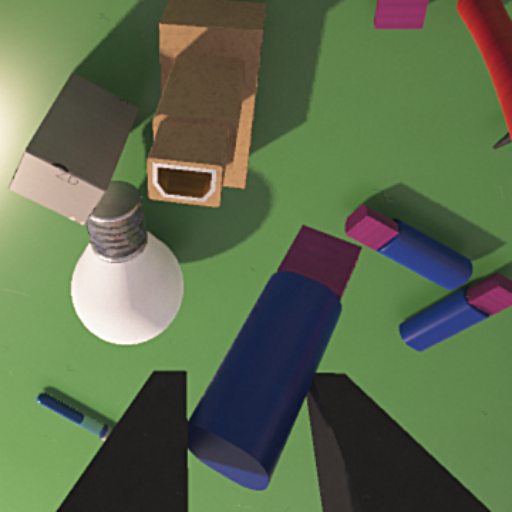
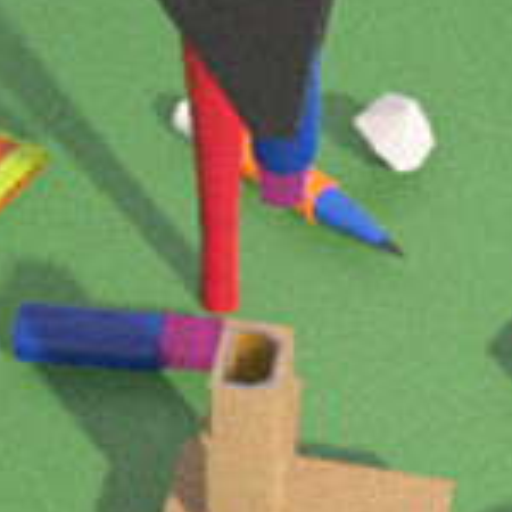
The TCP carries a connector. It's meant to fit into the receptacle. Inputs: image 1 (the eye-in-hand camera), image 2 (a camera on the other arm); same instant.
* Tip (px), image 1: [328, 247]
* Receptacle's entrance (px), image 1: [184, 183]
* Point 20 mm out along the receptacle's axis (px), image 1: [171, 235]
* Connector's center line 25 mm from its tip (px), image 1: [291, 323]
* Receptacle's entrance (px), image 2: [252, 358]
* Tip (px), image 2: [287, 178]
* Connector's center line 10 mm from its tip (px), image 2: [286, 156]
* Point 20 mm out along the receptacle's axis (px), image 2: [254, 294]
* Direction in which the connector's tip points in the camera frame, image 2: [0.06, 0.29, 0.95]
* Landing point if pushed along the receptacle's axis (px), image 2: [284, 233]
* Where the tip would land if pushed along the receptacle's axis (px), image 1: [326, 201]
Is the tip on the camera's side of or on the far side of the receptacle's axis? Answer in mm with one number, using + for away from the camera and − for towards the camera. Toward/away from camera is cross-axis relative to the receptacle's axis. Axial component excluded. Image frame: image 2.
38.0
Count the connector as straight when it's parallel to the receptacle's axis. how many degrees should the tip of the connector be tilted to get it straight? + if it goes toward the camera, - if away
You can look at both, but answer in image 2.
+20°
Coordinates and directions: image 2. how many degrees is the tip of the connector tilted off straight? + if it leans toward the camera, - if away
-20°
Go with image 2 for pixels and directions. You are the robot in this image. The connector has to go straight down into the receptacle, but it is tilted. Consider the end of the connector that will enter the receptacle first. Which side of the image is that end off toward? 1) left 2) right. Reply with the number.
2
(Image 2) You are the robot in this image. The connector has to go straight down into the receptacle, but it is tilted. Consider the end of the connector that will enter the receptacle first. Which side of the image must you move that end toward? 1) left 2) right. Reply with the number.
1
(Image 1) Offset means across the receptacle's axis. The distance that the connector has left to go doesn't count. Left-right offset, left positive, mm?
-38.5 mm
